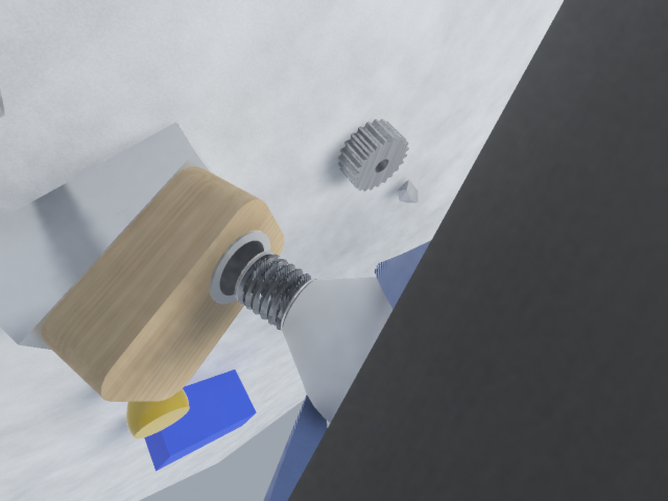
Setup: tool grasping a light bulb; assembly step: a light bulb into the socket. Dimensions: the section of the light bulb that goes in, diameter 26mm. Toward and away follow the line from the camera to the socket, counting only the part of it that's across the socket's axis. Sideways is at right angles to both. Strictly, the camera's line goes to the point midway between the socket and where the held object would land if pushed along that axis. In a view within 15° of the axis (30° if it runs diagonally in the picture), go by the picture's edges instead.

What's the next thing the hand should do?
It's lined up and straight, so guide it straight in.
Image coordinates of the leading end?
(254,275)
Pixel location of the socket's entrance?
(243,268)
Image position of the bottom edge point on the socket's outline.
(225,294)
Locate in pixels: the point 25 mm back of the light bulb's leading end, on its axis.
(301,306)
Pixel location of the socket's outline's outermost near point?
(229,259)
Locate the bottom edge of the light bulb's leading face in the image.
(238,299)
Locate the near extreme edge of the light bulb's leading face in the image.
(243,268)
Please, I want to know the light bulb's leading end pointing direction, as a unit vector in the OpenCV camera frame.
[-0.83, -0.46, 0.31]
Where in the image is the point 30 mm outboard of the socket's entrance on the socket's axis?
(298,303)
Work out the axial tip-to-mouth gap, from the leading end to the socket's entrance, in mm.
7
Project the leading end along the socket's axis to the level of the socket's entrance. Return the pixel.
(242,268)
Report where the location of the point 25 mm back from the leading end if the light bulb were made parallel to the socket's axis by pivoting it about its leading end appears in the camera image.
(301,305)
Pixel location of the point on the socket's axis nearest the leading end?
(254,275)
